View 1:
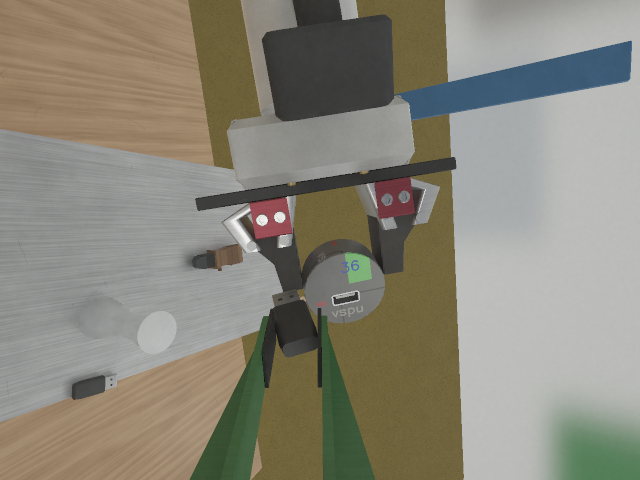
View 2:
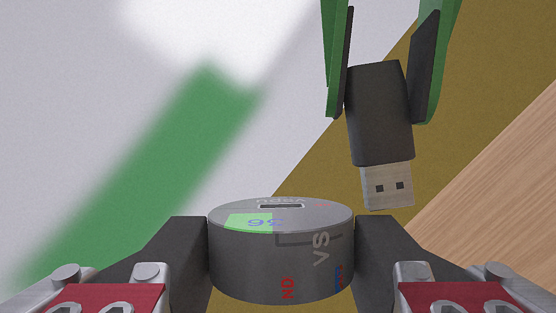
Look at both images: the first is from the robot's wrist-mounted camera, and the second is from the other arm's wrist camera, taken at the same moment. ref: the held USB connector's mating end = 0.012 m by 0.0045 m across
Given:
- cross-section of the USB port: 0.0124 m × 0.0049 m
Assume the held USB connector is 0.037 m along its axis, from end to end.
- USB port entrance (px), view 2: (281, 206)
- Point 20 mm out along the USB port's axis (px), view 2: (279, 138)
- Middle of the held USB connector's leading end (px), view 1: (284, 295)
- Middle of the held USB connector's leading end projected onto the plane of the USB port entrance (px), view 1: (284, 294)
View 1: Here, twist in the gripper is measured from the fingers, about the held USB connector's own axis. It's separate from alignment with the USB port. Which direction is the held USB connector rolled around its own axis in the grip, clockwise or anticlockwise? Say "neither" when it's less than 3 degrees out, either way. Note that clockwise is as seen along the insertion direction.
Anticlockwise
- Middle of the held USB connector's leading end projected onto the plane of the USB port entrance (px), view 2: (389, 211)
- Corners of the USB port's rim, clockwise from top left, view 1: (332, 296), (357, 291), (358, 299), (334, 304)
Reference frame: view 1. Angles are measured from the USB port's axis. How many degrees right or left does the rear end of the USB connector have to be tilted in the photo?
7.6° left.
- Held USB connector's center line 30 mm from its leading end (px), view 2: (374, 94)
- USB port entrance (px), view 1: (346, 298)
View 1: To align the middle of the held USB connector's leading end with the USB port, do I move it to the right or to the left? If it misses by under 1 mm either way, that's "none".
Right
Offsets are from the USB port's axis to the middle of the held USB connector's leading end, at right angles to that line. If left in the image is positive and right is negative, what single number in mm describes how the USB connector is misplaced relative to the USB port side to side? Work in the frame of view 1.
+28.6 mm
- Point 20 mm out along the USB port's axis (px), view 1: (354, 323)
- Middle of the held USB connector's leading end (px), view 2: (389, 206)
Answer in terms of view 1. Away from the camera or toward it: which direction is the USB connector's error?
Toward the camera.
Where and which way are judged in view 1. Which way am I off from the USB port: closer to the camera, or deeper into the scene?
Closer to the camera.
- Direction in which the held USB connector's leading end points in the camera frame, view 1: [-0.25, -0.38, 0.89]
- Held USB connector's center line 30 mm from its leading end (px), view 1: (297, 334)
